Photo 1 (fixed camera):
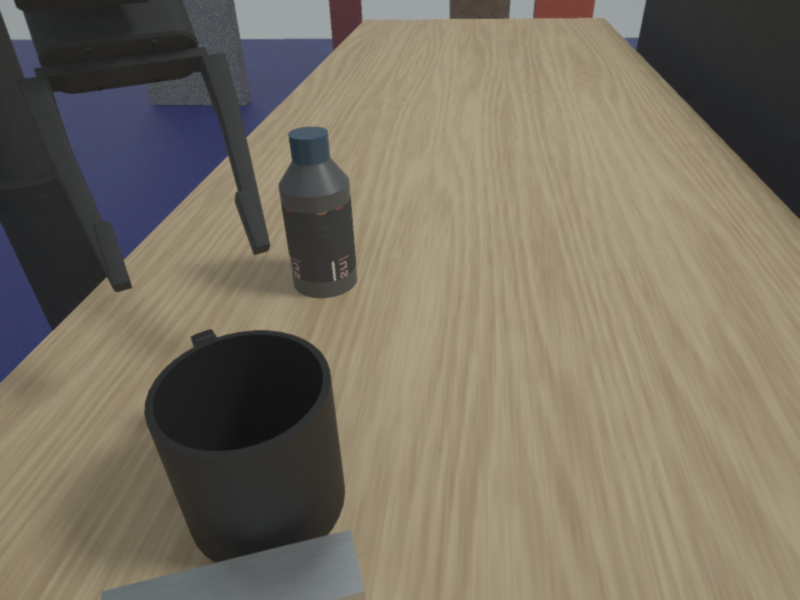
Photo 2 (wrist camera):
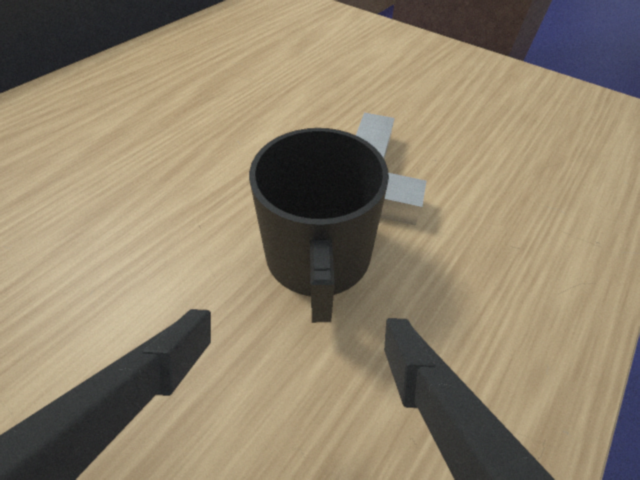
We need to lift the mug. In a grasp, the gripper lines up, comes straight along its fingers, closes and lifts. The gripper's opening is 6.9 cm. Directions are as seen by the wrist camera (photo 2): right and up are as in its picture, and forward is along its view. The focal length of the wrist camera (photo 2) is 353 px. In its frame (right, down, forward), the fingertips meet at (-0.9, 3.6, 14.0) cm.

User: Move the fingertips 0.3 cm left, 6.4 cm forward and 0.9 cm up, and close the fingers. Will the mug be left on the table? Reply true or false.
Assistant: false

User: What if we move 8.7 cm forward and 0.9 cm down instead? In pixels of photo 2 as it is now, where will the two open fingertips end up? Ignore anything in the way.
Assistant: (252, 306) and (359, 311)

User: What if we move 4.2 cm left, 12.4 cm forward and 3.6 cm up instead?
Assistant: (205, 238) and (297, 242)
